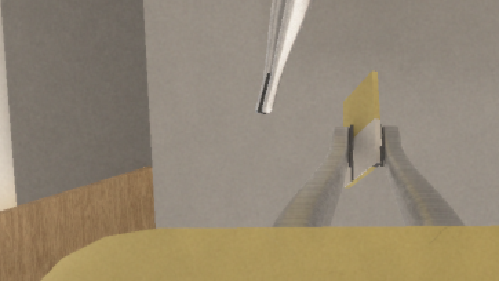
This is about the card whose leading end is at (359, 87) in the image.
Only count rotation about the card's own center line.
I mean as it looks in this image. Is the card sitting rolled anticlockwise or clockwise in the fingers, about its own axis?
clockwise
